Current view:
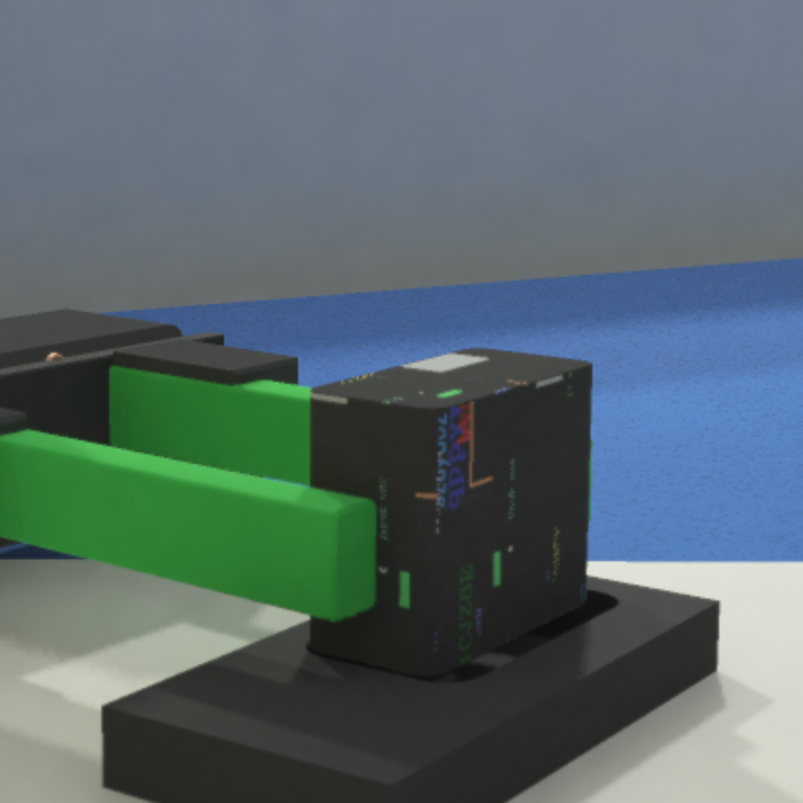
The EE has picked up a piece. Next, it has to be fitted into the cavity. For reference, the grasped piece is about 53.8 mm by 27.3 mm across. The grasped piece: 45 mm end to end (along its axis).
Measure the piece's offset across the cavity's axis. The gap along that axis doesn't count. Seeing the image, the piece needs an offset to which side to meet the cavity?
The right
